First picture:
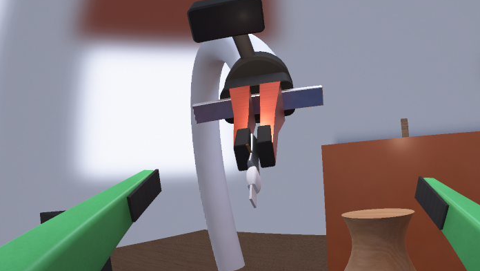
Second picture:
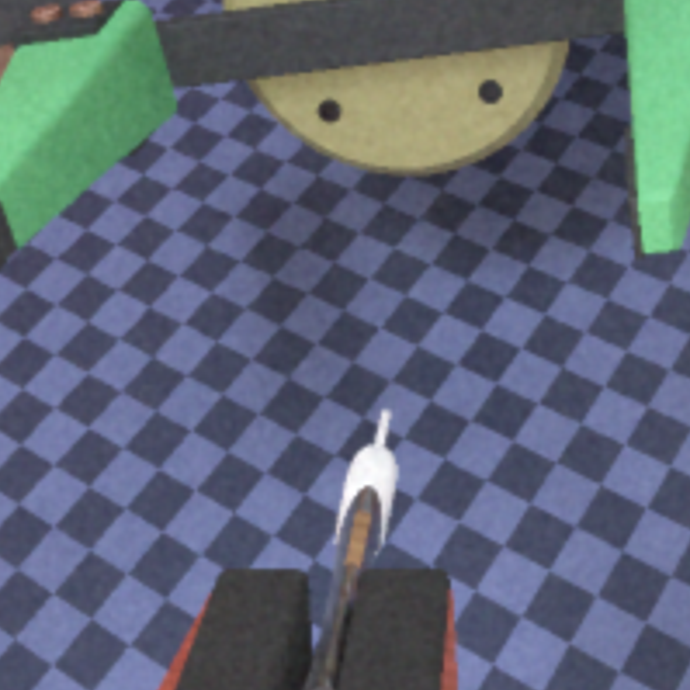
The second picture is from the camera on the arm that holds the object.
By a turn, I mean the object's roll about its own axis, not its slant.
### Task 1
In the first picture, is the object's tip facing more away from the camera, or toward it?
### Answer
Toward
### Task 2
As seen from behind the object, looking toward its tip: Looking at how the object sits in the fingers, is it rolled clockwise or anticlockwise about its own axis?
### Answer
Clockwise
